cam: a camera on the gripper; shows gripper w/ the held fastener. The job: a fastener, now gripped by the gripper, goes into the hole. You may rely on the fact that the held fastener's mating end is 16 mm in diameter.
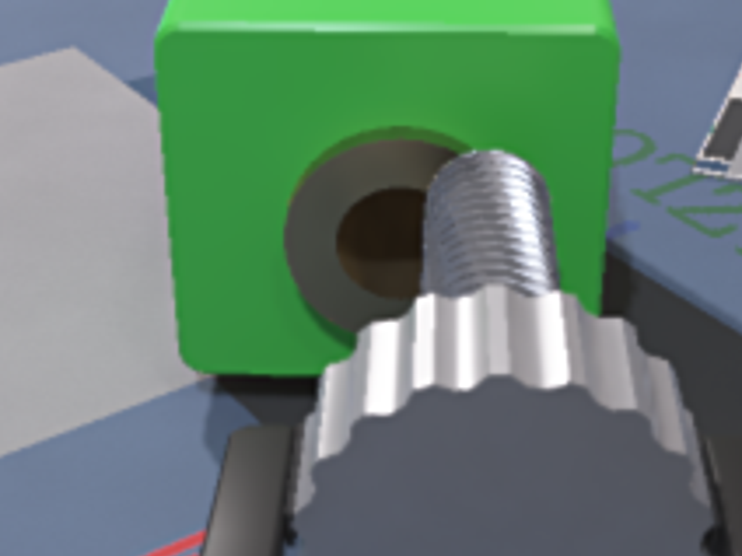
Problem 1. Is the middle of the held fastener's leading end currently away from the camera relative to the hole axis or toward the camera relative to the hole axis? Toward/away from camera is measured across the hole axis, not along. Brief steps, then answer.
Tip at [487, 202], hole at [400, 244]
Gap along the axis ≈ 2.1 mm
Pushed straight in, it lands at [486, 194]
Its miss has a component of 50.3 px toward the camera
Scale that way ≈ 6.79 px/mm
Offset = 50.3 / 6.79 = 7.4 mm
Answer: Toward
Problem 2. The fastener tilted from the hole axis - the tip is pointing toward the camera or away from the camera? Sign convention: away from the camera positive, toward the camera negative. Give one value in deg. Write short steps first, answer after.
If it were straight, the fastener would be seen about 29° from end-on
It's seen about 29° from end-on
Its tail end leans 29 - 29 = 0°
Answer: 0
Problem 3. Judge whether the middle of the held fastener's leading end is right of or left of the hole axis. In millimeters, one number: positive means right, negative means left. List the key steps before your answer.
Tip at [487, 202], hole at [400, 244]
Gap along the axis ≈ 2.1 mm
Pushed straight in, it lands at [486, 194]
Its miss has a component of 85.8 px right
Scale that way ≈ 7.8 px/mm
Offset = 85.8 / 7.8 = 11.0 mm
Answer: +11.0
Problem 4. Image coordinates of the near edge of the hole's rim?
[400, 187]
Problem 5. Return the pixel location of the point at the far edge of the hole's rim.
[401, 299]
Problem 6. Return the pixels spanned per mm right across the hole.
7.7
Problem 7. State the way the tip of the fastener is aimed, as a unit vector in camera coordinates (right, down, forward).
[0.05, -0.53, 0.84]
